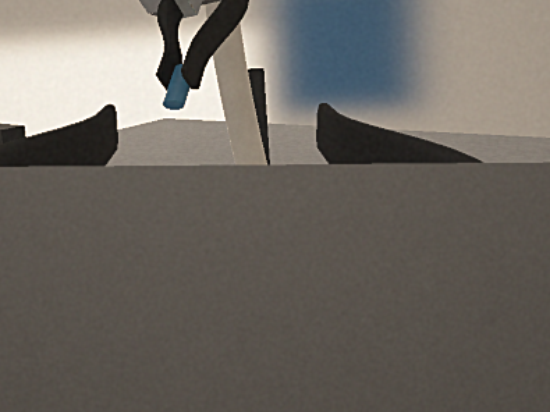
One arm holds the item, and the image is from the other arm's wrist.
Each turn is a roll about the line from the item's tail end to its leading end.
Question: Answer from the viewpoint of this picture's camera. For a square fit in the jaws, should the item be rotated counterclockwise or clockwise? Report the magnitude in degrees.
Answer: 8 degrees counterclockwise
